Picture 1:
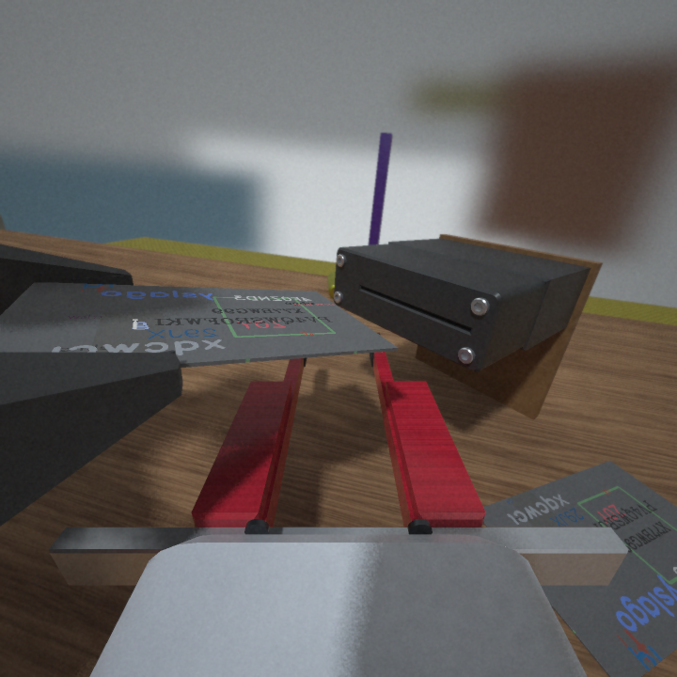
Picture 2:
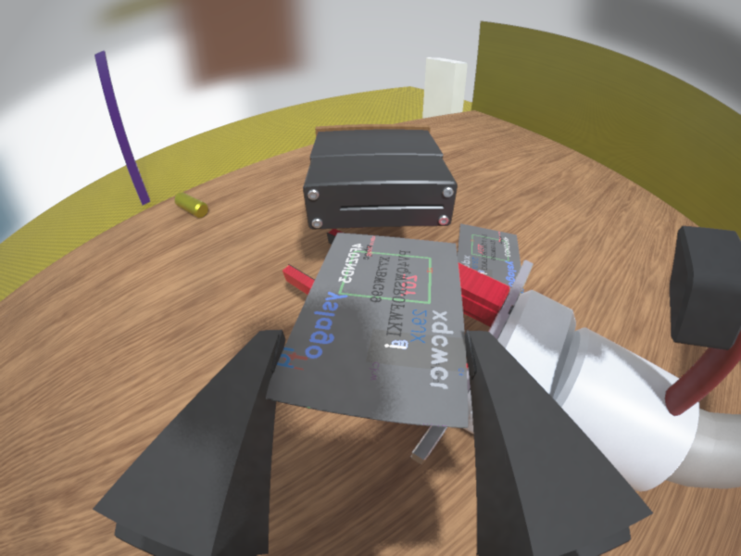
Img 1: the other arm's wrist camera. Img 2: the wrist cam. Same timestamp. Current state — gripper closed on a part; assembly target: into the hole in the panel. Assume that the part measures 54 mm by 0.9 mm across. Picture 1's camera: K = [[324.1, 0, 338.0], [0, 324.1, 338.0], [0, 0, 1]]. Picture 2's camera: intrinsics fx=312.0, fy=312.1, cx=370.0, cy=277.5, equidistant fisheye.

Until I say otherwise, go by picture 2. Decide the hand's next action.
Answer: Swing the part's tail end 10 degrees right and 8 degrees away from the camera, pivoting on its tip. Shift the part 1.0 mm right and 1.6 mm away from the camera. Then push it straight in.
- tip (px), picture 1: x=349, y=315
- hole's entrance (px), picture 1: x=406, y=306
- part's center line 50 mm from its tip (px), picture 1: x=188, y=316
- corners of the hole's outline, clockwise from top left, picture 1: x=361, y=286, x=467, y=328, x=466, y=331, x=361, y=289
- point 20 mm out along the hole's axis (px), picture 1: x=370, y=315
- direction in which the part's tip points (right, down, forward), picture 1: [0.87, -0.04, 0.50]
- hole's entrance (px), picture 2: x=392, y=206
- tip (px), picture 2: x=396, y=238
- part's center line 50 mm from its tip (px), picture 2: x=381, y=317
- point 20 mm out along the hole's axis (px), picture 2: x=396, y=228
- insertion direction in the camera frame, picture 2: [-0.04, -0.70, 0.71]
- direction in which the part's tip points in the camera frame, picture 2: [0.16, -0.62, 0.77]
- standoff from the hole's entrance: 29.1 mm
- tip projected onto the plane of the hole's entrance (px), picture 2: x=390, y=204
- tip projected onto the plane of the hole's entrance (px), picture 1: x=404, y=302
